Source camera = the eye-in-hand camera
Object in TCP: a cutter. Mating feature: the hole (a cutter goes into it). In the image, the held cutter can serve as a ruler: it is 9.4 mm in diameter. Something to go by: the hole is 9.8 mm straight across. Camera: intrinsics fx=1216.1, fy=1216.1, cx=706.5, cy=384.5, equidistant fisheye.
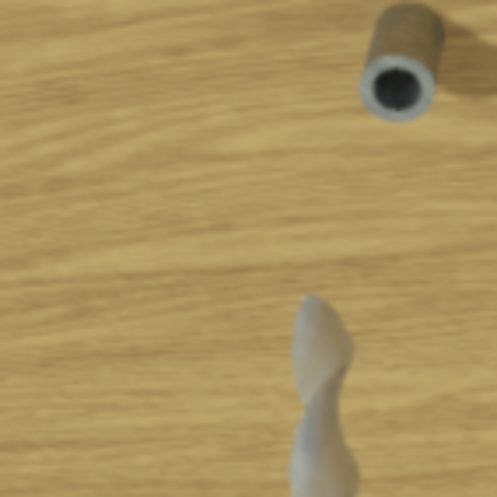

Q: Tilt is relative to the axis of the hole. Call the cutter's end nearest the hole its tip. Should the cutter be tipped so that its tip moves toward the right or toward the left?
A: Its tip should move toward the right.

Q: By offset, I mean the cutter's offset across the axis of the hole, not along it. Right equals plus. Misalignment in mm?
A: -4.2 mm

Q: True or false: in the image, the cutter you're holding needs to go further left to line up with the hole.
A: False

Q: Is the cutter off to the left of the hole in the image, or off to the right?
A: It's off to the left.
